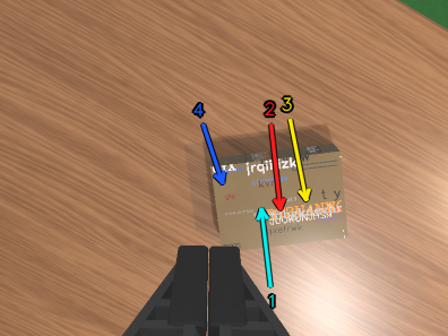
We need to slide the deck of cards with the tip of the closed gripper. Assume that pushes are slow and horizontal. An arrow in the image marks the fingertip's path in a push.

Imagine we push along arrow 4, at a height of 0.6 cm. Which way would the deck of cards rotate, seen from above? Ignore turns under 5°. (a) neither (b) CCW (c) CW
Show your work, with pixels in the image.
The push goes from (203, 124) to (222, 182).
In the image, it goes mostly down.
The center of mass is at (278, 197).
The push's line passes left of the center of mass.
Pushing down, left of the center of mass, turns it counterclockwise.
Answer: b
